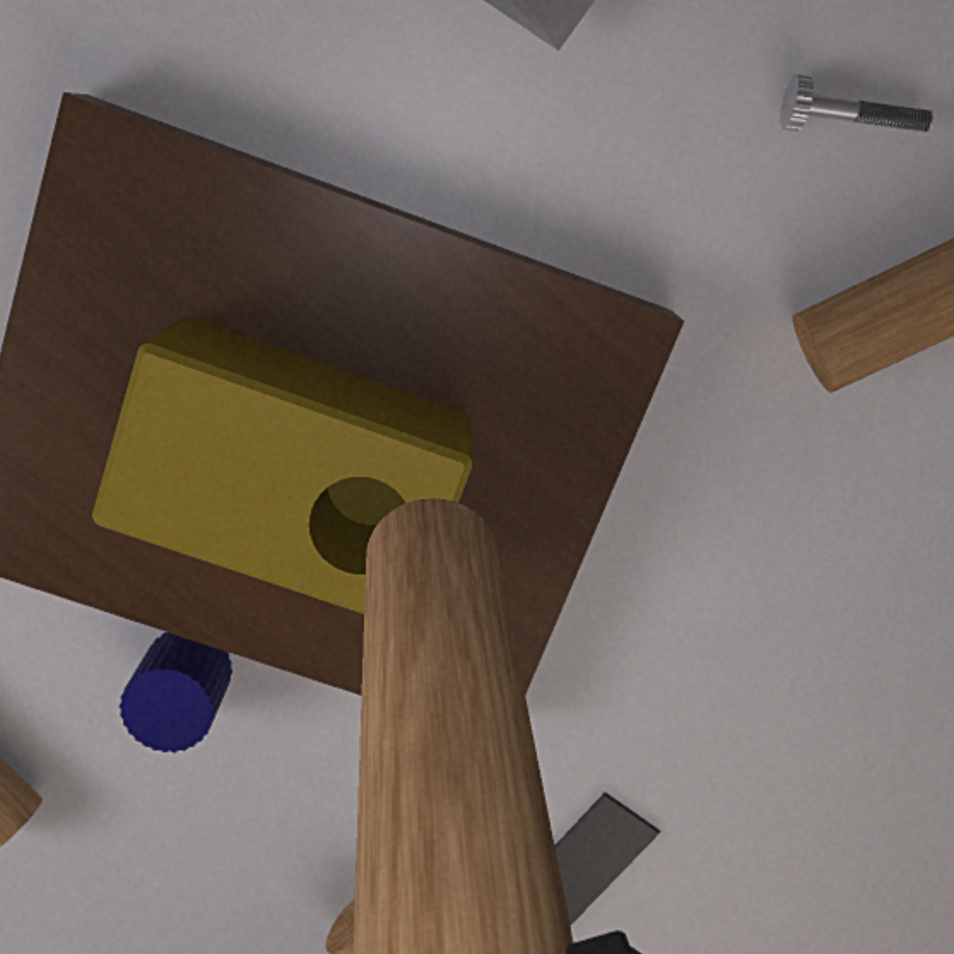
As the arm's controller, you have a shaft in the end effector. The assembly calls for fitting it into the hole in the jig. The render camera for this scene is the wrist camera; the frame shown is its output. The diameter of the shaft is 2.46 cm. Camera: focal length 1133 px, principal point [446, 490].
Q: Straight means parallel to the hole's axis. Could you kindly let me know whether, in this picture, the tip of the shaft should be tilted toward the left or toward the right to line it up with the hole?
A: The tip should be tilted toward the right.

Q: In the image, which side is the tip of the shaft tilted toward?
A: Left

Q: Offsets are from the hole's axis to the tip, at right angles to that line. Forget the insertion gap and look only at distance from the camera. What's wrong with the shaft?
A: Too close to the camera.

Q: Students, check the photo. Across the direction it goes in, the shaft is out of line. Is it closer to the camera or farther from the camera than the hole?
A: Closer

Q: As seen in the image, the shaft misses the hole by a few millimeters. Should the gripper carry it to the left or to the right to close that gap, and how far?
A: To the left, 16 mm

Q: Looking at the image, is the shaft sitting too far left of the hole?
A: No

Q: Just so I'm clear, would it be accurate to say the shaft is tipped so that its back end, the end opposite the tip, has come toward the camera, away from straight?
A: No

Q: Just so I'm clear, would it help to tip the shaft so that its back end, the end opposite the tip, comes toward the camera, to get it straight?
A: Yes

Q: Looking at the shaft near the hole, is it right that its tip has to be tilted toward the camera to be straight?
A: No
